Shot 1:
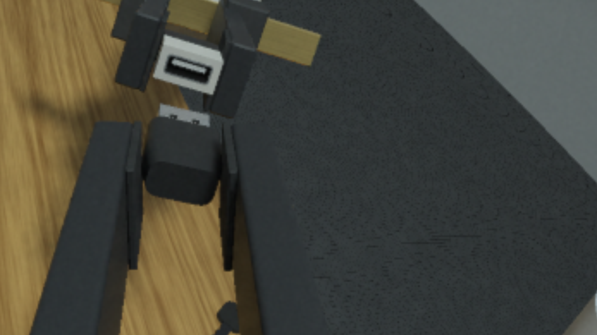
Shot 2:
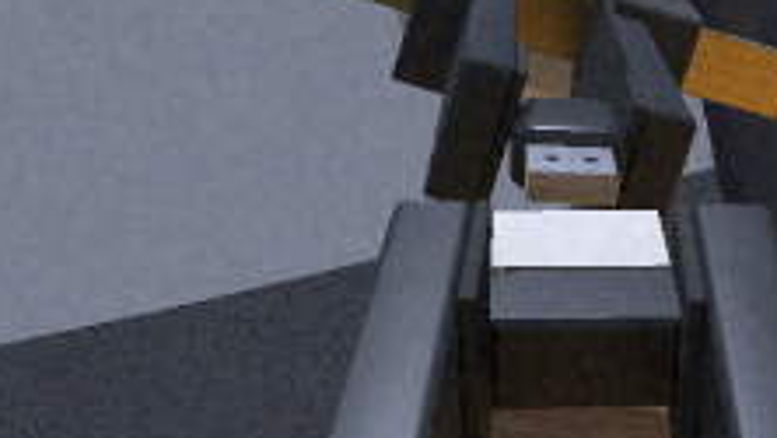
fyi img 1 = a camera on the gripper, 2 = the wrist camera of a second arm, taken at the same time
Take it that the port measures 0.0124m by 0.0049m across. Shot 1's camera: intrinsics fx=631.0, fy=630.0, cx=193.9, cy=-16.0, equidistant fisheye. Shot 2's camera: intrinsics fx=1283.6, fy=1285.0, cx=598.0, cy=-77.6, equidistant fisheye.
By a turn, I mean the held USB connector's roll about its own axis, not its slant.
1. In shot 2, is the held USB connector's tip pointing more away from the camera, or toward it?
toward

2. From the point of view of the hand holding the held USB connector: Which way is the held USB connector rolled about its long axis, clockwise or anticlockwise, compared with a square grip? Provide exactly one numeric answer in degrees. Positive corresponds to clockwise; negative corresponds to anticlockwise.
13.5

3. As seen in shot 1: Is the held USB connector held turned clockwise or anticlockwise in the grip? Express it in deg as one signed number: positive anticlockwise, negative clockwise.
-13.5

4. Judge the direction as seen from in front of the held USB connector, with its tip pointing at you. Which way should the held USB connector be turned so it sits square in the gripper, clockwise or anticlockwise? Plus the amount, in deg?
13.5° clockwise
